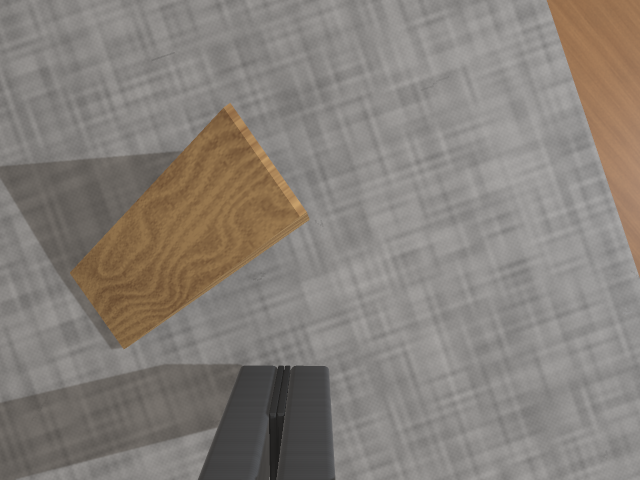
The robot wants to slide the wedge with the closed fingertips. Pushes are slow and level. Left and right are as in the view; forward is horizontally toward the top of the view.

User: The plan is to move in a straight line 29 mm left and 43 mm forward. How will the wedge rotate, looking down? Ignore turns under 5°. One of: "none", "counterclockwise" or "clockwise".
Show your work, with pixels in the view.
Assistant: The push goes from (284, 393) to (192, 257).
In the view, it goes mostly up.
The center of mass is at (207, 226).
The push's line passes left of the center of mass.
Pushing up, left of the center of mass, turns it clockwise.
Answer: clockwise

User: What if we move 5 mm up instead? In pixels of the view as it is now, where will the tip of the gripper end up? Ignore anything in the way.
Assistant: (283, 400)

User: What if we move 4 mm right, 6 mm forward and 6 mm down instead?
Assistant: (296, 369)
